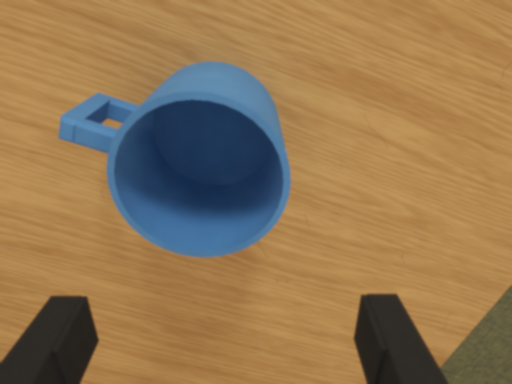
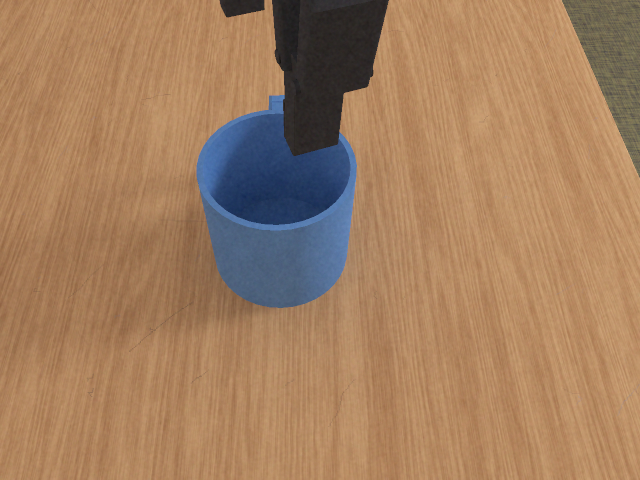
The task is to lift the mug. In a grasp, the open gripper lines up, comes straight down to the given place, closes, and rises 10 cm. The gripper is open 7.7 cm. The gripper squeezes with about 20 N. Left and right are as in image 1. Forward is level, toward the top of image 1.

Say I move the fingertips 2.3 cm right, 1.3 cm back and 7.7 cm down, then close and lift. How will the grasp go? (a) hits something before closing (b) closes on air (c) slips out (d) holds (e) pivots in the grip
b

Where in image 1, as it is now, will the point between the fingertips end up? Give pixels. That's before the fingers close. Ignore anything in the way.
(282, 218)

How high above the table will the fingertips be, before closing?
8.6 cm
